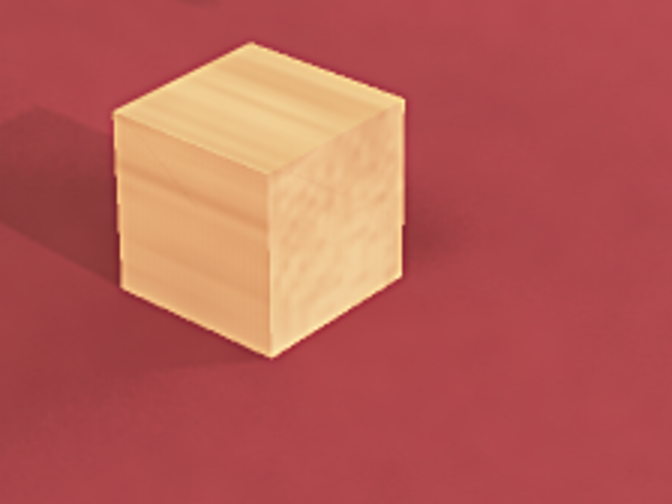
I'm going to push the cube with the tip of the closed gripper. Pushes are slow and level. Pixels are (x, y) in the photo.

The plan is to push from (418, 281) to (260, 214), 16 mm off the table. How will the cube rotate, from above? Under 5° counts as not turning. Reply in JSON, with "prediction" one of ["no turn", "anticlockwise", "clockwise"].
{"prediction": "clockwise"}
